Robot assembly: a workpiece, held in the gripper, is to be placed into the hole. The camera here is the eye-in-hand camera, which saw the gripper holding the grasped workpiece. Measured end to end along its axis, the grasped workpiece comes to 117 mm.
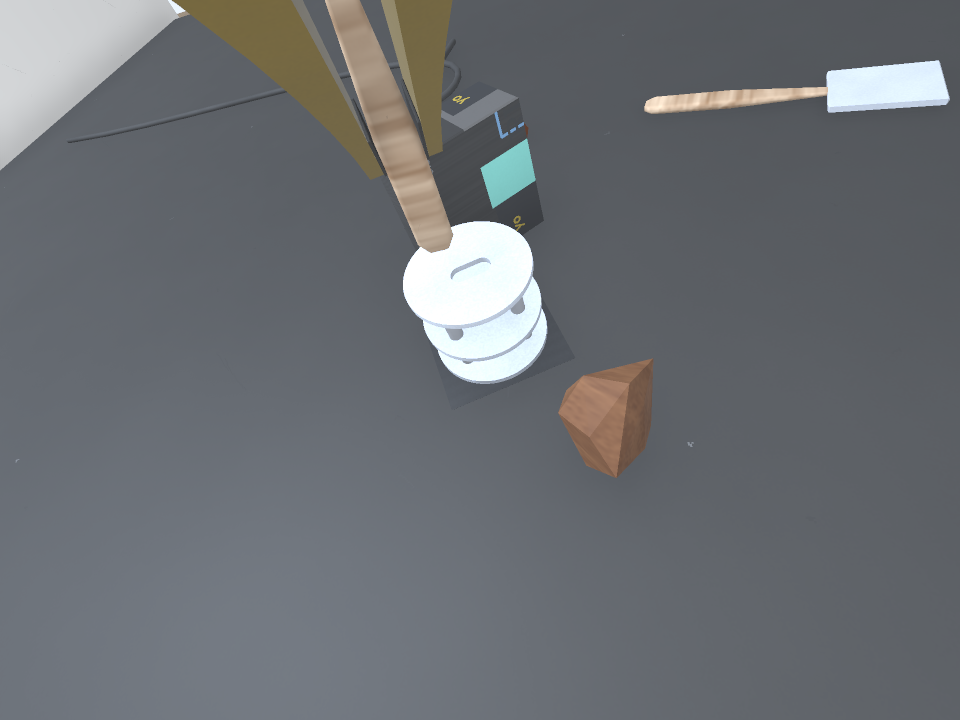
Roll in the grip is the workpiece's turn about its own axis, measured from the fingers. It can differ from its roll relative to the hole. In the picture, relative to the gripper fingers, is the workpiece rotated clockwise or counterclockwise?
It's rotated clockwise.
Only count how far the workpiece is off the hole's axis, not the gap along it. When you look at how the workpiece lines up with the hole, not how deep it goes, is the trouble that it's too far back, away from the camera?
Yes
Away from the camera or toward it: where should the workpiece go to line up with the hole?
Toward it
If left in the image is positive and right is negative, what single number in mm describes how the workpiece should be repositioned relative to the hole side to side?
-6.6 mm
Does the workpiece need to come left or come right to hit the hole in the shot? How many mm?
Right, 6.6 mm
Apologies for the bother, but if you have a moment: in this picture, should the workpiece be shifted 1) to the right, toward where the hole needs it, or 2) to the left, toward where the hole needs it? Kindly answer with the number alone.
1
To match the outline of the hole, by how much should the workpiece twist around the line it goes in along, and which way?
Anticlockwise, 12.2°.
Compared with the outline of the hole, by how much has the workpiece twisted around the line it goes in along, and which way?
Clockwise, 12.2°.
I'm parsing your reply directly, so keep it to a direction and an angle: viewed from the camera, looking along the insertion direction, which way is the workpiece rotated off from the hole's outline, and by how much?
clockwise 12.2°
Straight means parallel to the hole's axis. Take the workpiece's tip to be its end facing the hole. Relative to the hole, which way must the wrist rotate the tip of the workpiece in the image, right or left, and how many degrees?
Right, 1.8 degrees
